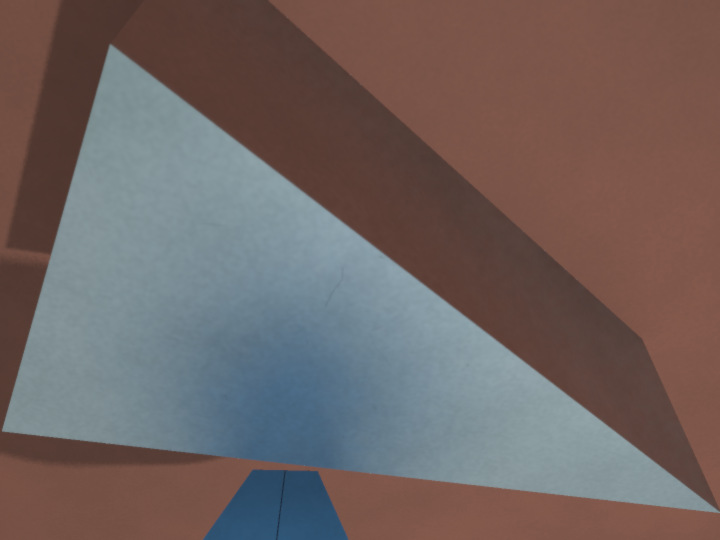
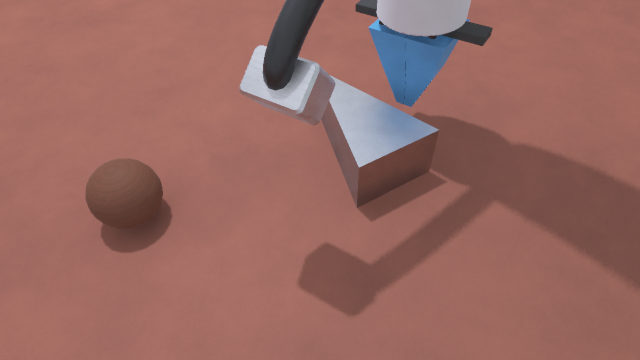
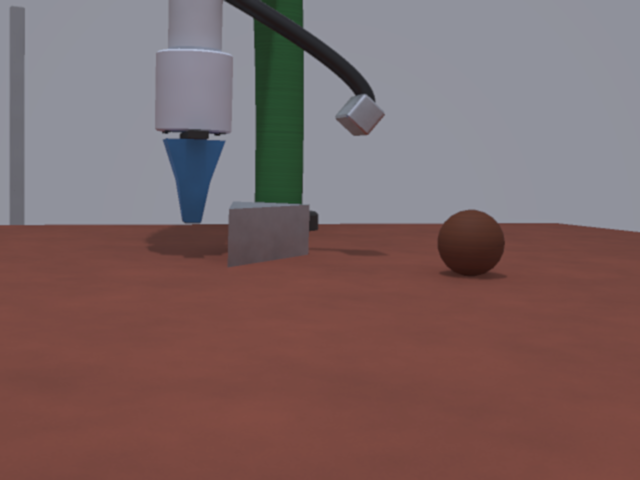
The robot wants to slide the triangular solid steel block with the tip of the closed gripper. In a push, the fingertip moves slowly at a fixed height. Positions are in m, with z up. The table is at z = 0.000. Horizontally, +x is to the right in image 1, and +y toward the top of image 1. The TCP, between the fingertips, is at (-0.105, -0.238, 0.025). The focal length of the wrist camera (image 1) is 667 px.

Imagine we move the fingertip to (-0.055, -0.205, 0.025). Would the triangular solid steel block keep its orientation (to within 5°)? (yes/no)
no
